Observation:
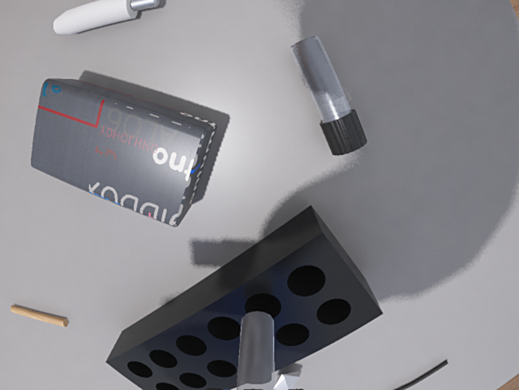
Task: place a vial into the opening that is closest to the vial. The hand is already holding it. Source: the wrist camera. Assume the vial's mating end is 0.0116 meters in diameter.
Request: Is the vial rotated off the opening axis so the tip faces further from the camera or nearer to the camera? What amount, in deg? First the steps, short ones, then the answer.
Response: Tip at [257, 319]
20 mm back along its center line: [256, 368]
If it were straight, that would be at [256, 361]
The difference has a component of 8.0 px further from the camera
At about 1.87 px/mm, that's 8.0 / 1.87 = 4.3 mm
Its back end leans asin(4.3 / 20) = 12° that way, so its tip points nearer to the camera
Answer: Nearer, 12 deg

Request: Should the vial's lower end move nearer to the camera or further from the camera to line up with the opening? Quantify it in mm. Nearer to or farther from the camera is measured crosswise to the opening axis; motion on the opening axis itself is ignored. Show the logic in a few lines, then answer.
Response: Tip at [257, 319], opening at [263, 307]
Gap along the axis ≈ 7.8 mm
Pushed straight in, it lands at [258, 306]
Its miss has a component of 1.3 px nearer to the camera
Scale that way ≈ 1.94 px/mm
Offset = 1.3 / 1.94 = 0.7 mm
Answer: Further, 0.7 mm

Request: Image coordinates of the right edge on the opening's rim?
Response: [281, 307]

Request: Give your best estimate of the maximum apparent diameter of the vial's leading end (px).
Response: 29 px

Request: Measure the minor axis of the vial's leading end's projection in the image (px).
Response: 16 px

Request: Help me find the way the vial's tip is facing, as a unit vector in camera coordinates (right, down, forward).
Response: [0.02, -0.51, 0.86]

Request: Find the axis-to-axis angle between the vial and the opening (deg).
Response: 12 deg
